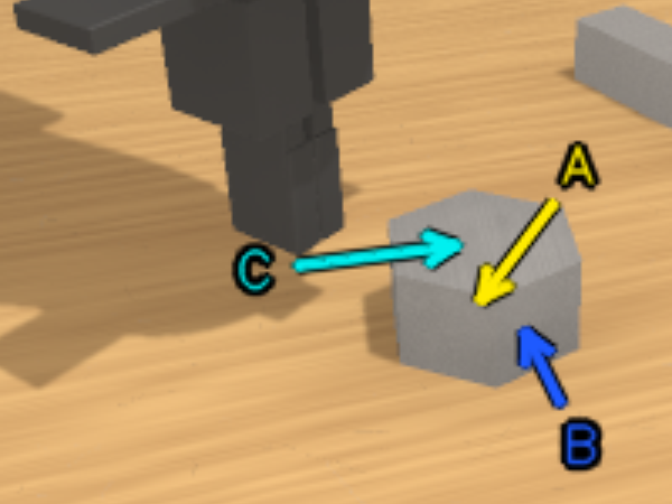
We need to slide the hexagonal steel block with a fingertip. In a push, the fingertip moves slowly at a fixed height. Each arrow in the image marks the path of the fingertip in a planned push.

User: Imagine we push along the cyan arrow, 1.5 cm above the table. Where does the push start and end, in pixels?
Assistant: From (299, 265) to (455, 245)

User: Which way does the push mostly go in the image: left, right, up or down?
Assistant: right

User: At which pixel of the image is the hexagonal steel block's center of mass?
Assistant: (483, 284)

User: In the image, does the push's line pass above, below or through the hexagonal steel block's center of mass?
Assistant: Above it

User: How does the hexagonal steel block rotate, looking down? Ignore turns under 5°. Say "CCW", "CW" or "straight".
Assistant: CW
